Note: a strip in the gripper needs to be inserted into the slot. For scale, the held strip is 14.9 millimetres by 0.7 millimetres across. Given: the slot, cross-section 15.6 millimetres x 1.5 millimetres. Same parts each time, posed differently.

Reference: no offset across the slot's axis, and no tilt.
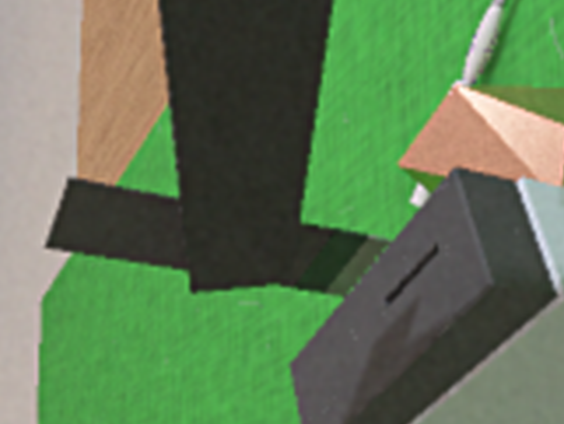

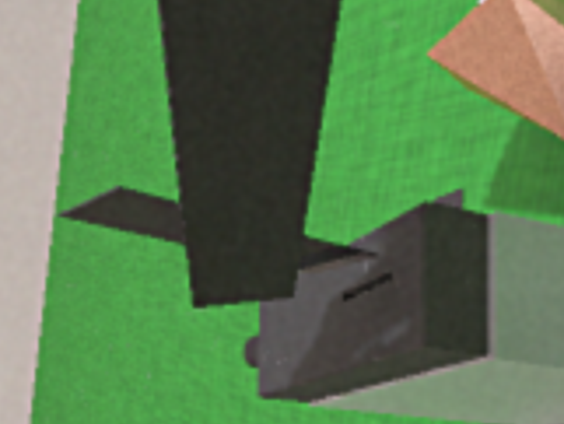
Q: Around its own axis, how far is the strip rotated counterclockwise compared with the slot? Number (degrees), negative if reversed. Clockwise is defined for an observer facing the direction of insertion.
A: -1
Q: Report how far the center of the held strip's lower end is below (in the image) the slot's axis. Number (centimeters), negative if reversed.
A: -0.30
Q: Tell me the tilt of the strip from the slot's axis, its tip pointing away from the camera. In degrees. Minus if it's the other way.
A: 18
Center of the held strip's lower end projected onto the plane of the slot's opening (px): (363, 268)
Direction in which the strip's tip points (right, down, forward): [0.75, 0.04, 0.66]

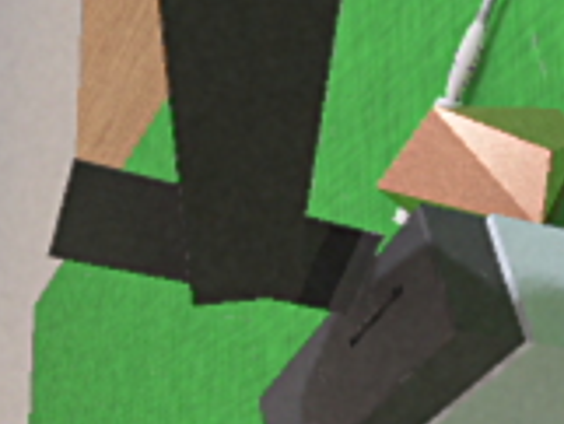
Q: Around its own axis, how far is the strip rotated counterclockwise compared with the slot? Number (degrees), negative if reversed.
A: 25
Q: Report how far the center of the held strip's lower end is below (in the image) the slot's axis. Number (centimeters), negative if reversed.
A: -0.62
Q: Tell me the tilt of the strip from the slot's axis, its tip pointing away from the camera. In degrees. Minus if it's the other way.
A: 2
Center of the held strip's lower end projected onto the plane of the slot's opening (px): (366, 275)
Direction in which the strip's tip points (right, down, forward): [0.89, 0.10, 0.44]

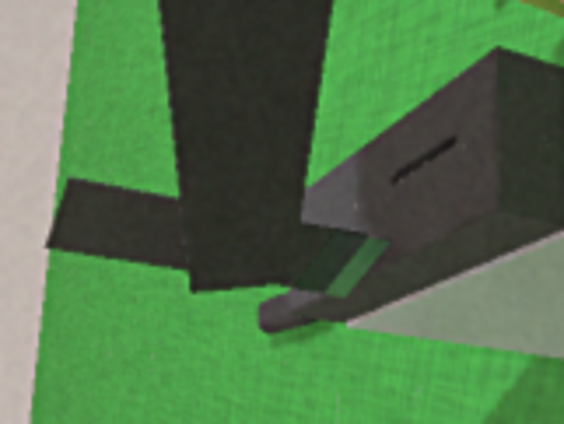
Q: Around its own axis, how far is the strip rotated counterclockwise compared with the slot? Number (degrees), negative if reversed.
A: 21
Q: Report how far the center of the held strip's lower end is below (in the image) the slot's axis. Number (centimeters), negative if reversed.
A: 1.78
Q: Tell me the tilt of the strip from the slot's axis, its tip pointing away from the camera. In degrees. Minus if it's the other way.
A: 0
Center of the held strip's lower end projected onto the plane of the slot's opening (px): (367, 269)
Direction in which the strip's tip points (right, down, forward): [0.91, 0.08, 0.40]

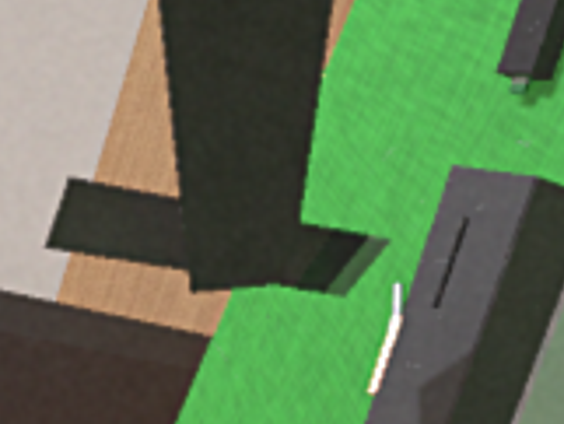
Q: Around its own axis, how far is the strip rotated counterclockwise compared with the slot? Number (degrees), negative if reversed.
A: -42
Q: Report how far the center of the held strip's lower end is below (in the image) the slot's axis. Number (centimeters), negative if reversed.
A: 0.46
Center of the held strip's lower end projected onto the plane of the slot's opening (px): (441, 289)
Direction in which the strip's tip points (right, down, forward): [0.91, 0.08, 0.40]

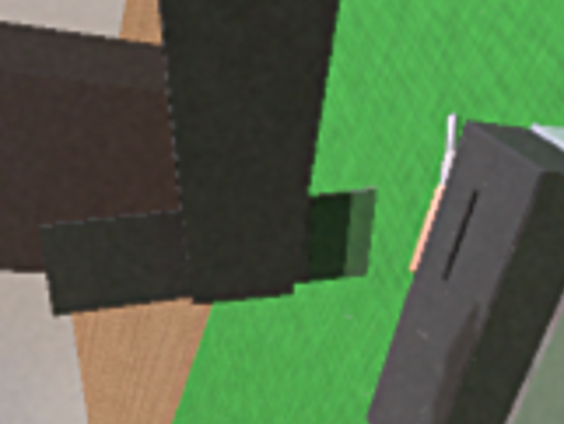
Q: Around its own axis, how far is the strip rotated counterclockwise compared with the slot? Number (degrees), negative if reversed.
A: -2
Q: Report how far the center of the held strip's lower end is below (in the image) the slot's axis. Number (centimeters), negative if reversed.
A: 0.03
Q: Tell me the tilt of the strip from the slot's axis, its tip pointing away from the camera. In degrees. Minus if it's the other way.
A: -6
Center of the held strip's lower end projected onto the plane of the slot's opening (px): (458, 239)
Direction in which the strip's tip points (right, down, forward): [0.97, -0.16, 0.20]

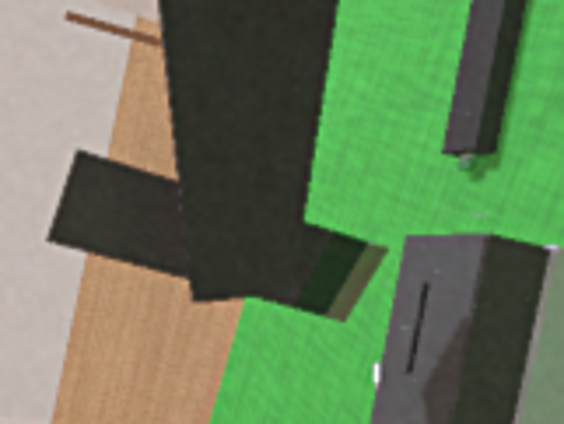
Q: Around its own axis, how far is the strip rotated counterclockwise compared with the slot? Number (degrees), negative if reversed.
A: -33
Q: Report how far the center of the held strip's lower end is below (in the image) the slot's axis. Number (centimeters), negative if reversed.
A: -0.54
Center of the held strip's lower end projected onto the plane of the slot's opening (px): (428, 298)
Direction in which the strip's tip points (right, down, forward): [0.90, 0.18, 0.40]

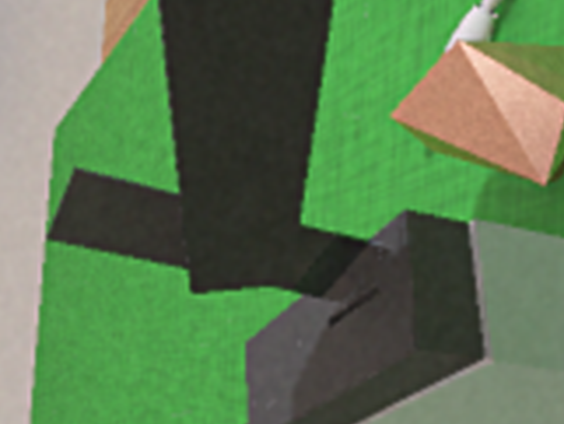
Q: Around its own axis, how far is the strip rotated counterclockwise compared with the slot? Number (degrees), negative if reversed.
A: 13
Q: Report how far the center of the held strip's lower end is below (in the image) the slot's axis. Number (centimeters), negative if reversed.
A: -0.54
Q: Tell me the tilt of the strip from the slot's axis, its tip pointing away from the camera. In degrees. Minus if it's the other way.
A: 1
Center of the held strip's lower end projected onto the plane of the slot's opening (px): (367, 275)
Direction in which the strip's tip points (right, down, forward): [0.90, 0.12, 0.42]
